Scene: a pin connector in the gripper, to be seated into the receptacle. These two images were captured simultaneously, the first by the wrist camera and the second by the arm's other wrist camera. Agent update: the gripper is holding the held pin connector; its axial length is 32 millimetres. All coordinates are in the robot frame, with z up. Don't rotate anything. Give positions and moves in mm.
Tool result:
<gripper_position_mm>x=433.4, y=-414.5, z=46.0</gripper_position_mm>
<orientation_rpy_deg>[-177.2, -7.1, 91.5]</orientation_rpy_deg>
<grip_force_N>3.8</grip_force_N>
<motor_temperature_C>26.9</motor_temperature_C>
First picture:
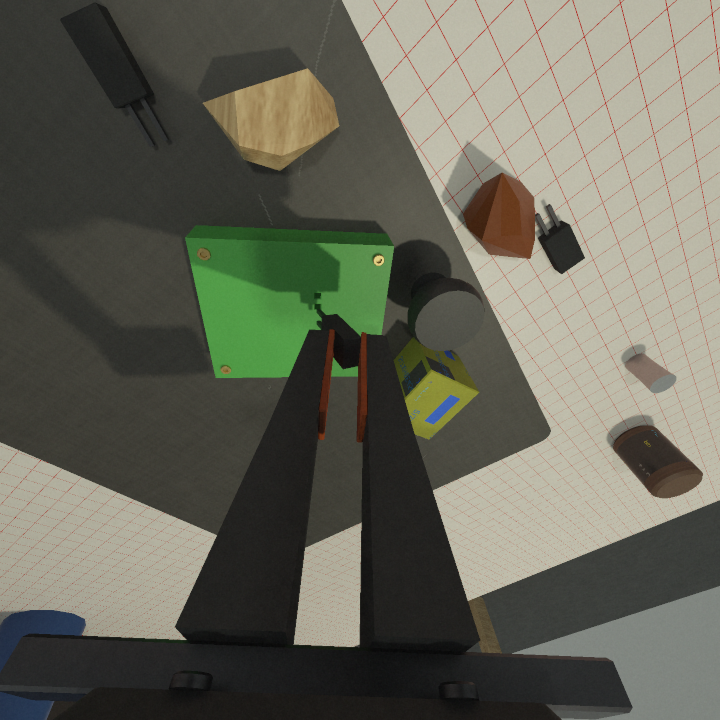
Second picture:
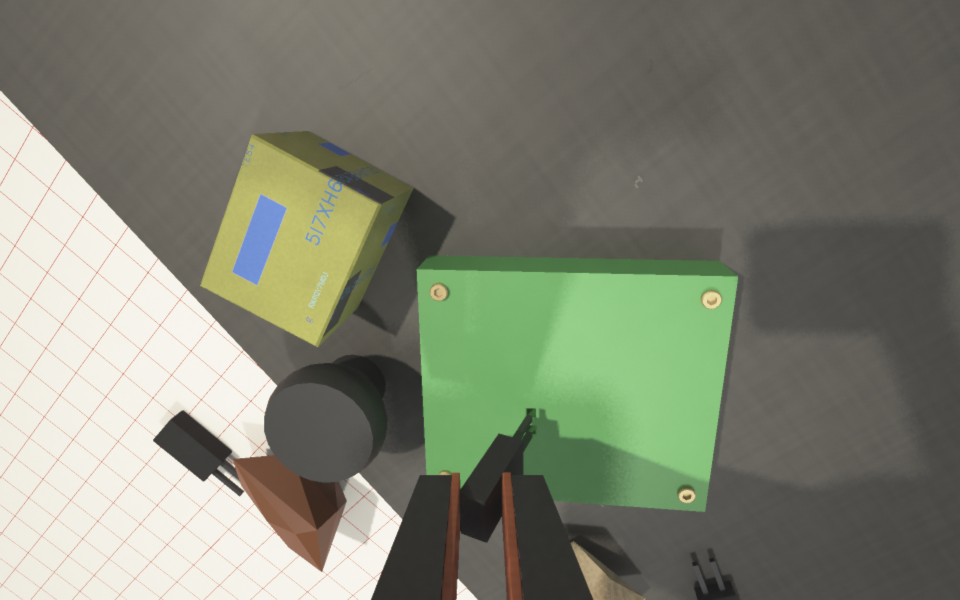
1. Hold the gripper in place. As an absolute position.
x=433.4, y=-414.5, z=46.0
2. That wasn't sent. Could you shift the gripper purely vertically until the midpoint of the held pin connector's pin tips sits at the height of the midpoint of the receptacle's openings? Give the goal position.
x=433.4, y=-414.5, z=39.0
